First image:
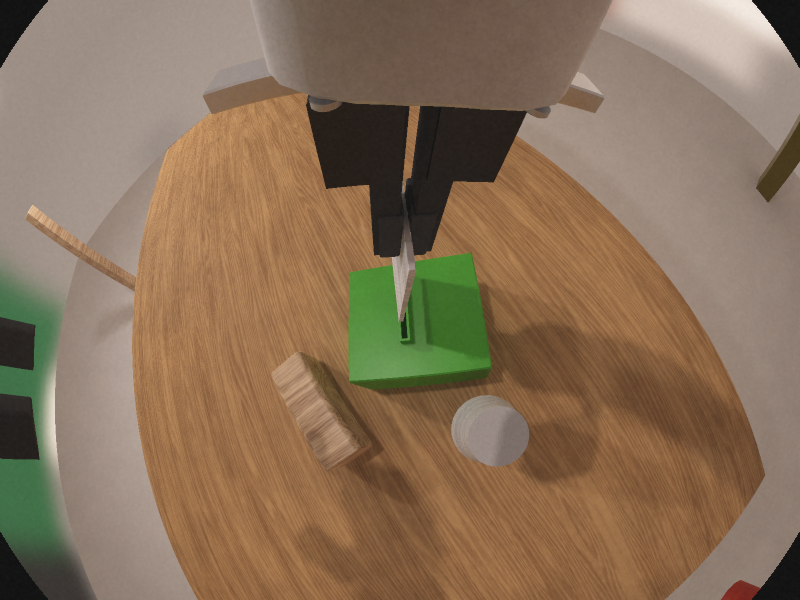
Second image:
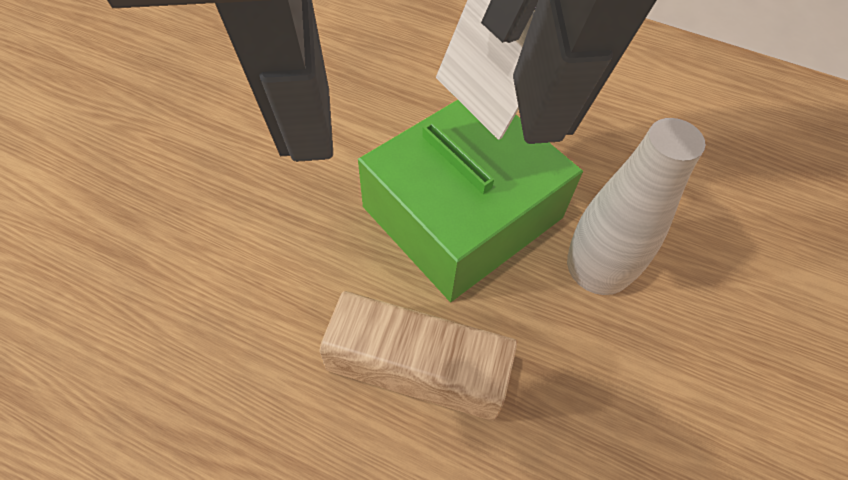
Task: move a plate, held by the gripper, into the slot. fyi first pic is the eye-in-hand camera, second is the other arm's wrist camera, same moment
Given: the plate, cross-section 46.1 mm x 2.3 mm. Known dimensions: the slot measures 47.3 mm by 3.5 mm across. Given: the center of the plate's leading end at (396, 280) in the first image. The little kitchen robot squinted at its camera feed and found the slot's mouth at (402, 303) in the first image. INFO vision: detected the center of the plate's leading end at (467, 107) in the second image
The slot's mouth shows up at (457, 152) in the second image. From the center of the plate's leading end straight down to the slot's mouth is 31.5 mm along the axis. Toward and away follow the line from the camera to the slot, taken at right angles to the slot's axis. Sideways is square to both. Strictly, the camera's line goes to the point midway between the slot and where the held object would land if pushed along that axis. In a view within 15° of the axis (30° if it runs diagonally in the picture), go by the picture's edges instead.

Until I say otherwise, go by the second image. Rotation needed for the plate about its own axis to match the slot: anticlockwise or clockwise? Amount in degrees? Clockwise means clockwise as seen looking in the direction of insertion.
clockwise, 2 degrees

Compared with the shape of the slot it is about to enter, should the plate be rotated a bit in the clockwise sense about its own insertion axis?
Yes

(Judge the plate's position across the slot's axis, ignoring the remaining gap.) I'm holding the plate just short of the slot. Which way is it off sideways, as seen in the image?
Right.

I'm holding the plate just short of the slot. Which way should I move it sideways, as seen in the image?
Left.

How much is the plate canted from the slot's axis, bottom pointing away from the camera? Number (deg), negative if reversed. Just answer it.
-7

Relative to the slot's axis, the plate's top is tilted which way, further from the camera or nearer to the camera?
further

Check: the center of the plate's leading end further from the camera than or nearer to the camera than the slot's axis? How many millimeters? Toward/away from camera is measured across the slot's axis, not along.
further, 2.4 mm

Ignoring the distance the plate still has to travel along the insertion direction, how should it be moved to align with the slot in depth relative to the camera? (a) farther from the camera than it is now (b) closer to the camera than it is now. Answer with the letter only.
b

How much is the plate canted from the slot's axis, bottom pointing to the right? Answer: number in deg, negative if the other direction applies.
-15

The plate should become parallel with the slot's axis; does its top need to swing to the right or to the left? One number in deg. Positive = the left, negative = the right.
15
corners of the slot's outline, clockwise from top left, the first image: (397, 271), (402, 270), (407, 337), (401, 338)
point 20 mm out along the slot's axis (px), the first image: (395, 290)
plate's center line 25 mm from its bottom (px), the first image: (398, 260)
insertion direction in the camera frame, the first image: [0.22, 0.39, 0.90]
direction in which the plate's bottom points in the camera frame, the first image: [-0.05, 0.30, 0.95]
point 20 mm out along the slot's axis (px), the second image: (460, 126)
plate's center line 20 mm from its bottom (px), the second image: (483, 75)
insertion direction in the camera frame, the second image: [-0.03, 0.52, 0.86]
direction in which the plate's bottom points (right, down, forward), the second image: [-0.30, 0.56, 0.77]
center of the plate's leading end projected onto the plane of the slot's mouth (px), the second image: (462, 149)
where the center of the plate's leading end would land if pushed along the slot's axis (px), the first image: (407, 302)

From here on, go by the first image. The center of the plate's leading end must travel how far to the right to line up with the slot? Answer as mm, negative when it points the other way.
-3.1

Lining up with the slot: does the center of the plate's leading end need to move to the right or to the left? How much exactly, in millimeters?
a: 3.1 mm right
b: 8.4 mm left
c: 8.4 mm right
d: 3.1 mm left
d
